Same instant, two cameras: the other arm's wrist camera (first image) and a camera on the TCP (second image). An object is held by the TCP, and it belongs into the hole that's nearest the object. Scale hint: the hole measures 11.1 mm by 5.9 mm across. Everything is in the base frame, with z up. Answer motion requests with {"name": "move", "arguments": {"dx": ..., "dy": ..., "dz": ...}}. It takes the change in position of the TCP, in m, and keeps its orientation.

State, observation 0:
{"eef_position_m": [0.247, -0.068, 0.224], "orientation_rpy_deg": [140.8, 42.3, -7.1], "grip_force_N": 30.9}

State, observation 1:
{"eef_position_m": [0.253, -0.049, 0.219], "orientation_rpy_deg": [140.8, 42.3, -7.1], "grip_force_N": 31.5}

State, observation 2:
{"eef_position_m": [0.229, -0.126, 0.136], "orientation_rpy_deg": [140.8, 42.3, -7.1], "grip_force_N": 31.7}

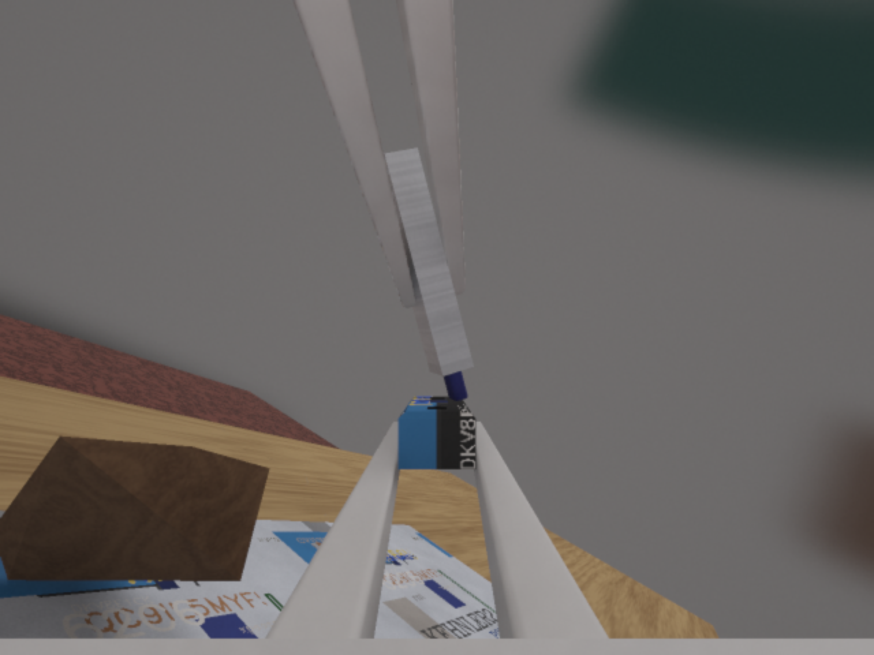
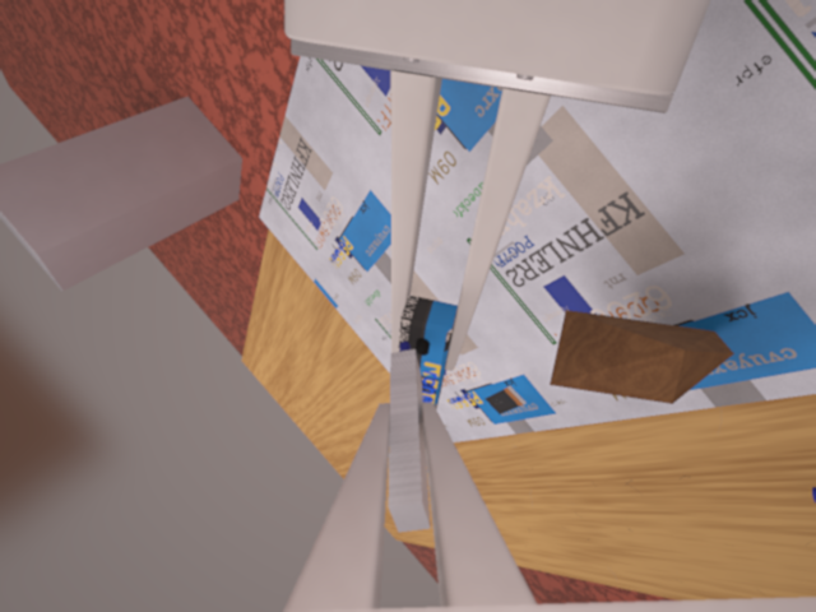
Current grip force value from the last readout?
31.7 N
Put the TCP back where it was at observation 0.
{"name": "move", "arguments": {"dx": 0.018, "dy": 0.058, "dz": 0.088}}
